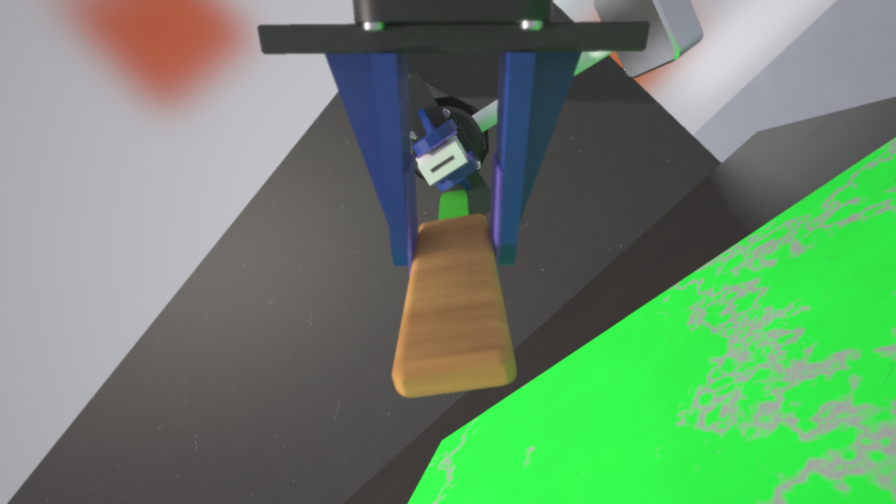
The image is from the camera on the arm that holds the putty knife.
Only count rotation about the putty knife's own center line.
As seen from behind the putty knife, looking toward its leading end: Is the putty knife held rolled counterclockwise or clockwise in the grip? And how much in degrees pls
10° counterclockwise
